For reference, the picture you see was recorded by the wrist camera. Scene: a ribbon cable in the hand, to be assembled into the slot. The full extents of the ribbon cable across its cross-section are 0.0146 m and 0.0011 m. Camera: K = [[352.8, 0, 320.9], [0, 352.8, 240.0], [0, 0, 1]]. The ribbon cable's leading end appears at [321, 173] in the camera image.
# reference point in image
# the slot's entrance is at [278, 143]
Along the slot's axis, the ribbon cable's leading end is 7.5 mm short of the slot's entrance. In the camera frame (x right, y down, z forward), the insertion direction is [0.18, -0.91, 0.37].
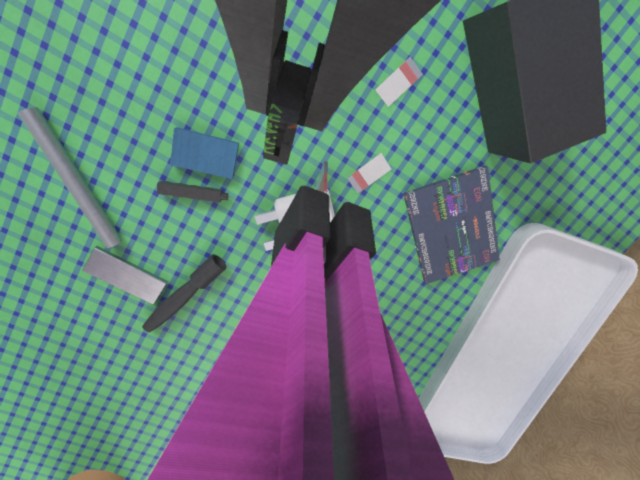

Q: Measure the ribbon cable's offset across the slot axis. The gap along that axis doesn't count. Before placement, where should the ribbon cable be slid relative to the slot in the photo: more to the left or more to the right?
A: It should be slid more to the left.
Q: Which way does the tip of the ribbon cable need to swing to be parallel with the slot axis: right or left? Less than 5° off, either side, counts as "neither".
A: right
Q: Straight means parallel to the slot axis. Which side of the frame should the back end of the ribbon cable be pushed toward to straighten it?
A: Left
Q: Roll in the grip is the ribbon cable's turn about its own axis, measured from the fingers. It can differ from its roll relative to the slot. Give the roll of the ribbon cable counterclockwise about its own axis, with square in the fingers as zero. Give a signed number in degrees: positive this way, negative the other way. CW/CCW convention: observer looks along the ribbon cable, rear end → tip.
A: 14.0
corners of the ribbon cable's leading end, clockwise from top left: [324, 161], [327, 161], [319, 185], [316, 185]
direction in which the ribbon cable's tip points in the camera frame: [0.02, -0.94, 0.35]
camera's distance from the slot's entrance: 11.8 cm
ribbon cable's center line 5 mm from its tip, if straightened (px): [318, 187]
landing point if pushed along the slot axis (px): [325, 154]
